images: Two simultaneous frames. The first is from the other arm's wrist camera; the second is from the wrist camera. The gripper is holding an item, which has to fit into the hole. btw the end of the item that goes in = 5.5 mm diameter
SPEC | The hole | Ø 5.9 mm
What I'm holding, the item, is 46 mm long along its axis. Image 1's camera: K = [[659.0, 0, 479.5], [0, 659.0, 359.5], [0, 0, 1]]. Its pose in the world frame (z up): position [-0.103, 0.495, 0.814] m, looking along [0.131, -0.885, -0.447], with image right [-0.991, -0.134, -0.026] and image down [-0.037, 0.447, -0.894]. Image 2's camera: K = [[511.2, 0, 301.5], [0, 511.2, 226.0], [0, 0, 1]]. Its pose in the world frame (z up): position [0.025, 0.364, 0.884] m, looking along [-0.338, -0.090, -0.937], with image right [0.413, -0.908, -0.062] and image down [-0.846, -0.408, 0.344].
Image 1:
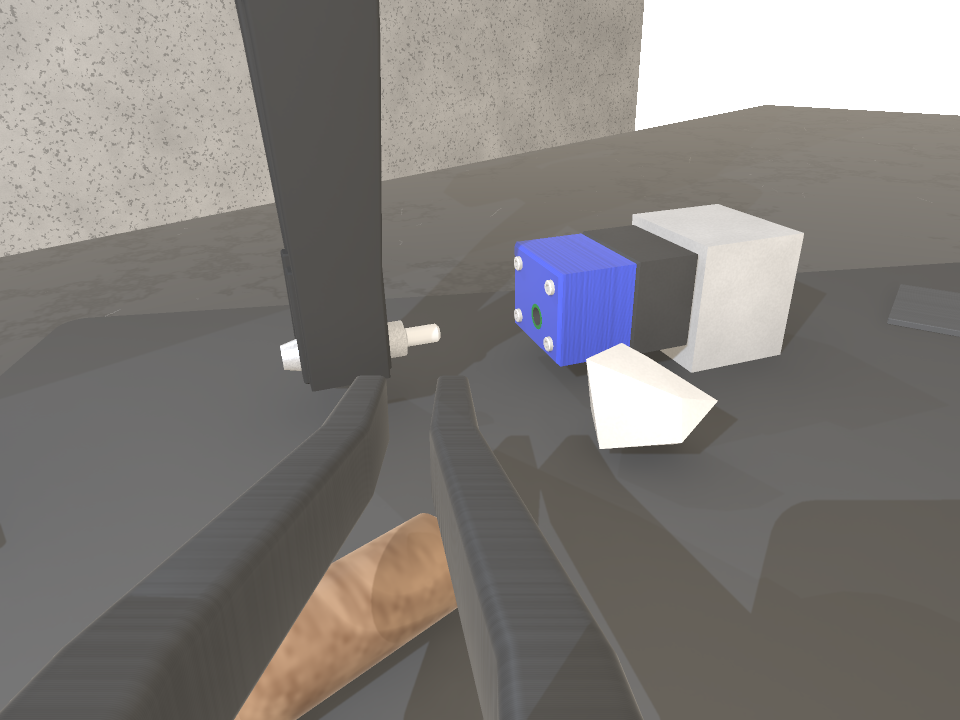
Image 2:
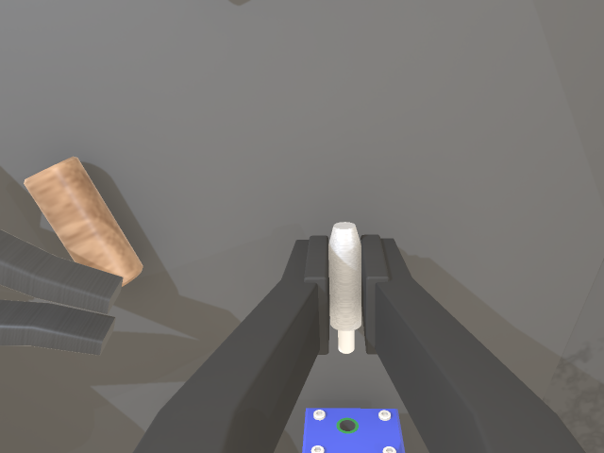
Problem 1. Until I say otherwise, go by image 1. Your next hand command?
It's lined up and straight, so push it straight in.
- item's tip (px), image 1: [438, 332]
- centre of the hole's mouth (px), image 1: [536, 316]
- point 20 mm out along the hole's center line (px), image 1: [476, 326]
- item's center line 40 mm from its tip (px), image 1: [303, 354]
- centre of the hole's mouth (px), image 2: [347, 425]
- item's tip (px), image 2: [346, 350]
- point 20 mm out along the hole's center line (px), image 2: [346, 380]
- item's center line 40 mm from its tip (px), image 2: [344, 243]
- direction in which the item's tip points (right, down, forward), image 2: [0.04, 0.94, 0.34]
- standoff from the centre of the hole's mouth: 32.1 mm
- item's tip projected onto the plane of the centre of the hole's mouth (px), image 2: [347, 425]
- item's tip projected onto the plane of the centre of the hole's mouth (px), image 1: [536, 316]
